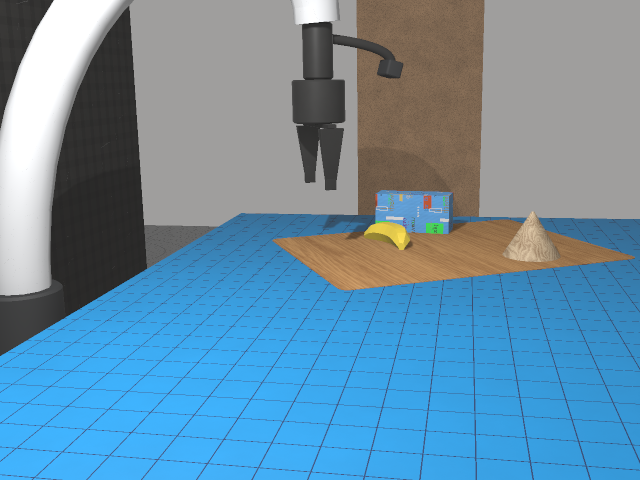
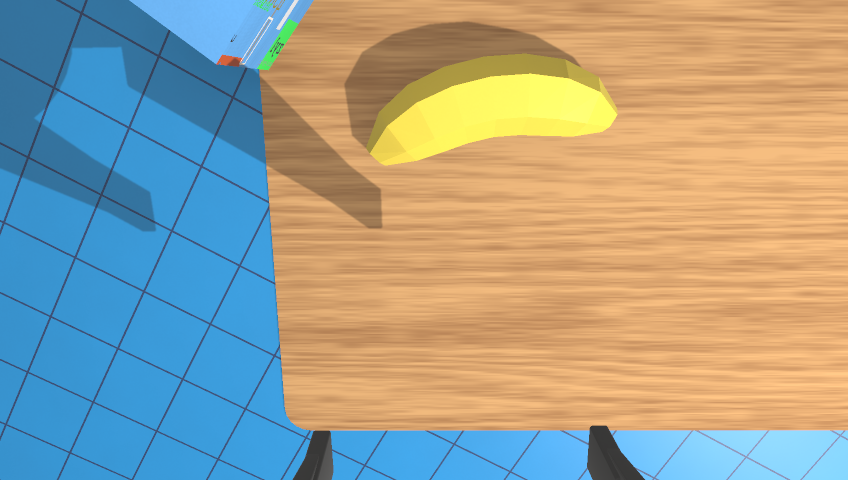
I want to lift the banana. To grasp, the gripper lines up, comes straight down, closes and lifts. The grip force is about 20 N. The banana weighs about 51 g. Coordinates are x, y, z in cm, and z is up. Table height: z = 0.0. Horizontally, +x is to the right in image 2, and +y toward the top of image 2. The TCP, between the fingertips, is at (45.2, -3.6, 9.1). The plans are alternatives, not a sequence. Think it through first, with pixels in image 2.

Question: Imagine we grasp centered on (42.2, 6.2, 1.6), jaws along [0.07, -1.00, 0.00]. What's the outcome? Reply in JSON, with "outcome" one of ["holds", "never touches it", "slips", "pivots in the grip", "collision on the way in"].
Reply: Open fingertips: (370, 17) and (388, 224)
Their height above the table: 1.6 cm
Way in: clear.
The fingers overlap it by 0.6 cm from their tips.
They meet a corner or a slope.
That's too steep for friction to hold.
Answer: {"outcome": "slips"}

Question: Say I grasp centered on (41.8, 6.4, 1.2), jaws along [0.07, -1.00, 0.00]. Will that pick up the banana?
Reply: Open fingertips: (361, 14) and (380, 218)
Their height above the table: 1.2 cm
Way in: clear.
The fingers overlap it by 1.0 cm from their tips.
They meet a corner or a slope.
That's too steep for friction to hold.
Answer: No

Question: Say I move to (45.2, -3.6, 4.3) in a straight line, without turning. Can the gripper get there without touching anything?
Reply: Path of the gripper's tip: (460, 448) to (452, 374)
Height above the table: 9.1 cm to 4.3 cm
Nothing is in the way.
Answer: Yes
